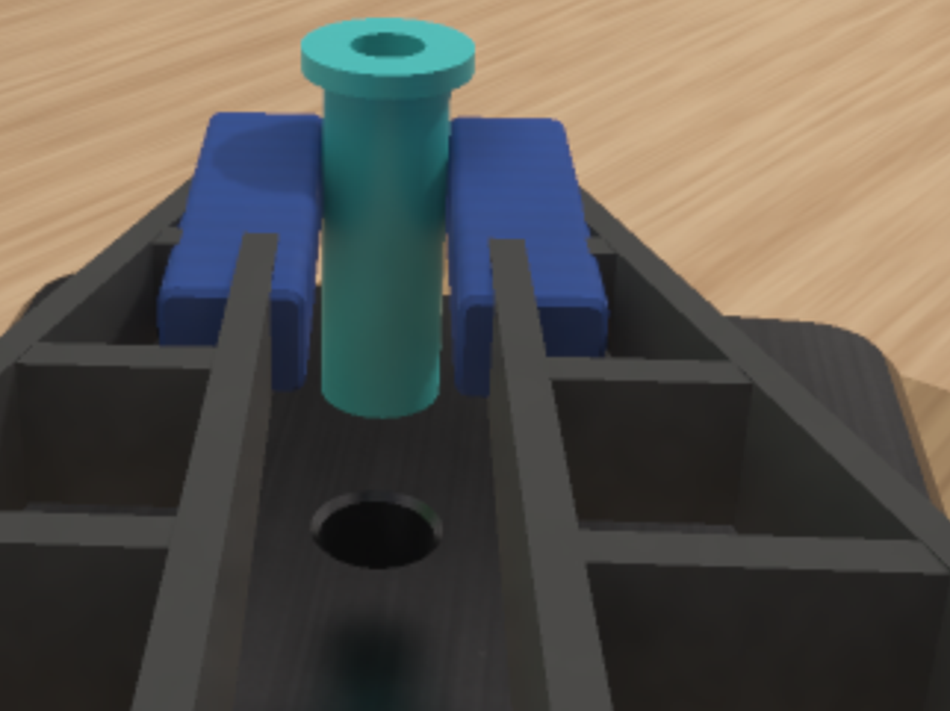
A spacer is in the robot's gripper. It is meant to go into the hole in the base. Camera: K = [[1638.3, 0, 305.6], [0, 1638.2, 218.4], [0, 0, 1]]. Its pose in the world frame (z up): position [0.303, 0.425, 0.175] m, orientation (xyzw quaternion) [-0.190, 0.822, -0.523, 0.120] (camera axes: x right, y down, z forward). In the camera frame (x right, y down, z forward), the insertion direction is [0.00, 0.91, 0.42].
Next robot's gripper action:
It's lined up and straight, so push it straight in.

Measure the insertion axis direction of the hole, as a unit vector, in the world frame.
[0.00, 0.00, -1.00]

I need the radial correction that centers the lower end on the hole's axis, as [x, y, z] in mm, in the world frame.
[0.0, 0.0, 0.0]
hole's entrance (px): (376, 528)
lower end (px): (379, 386)
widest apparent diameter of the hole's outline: 116 px
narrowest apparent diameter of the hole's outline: 69 px
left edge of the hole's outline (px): (318, 526)
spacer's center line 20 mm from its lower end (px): (384, 181)
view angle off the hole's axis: 54°
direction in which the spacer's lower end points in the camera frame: [0.00, 0.91, 0.42]
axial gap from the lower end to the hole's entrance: 0.0153 m
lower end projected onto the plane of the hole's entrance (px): (376, 528)
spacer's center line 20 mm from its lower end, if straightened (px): (384, 181)
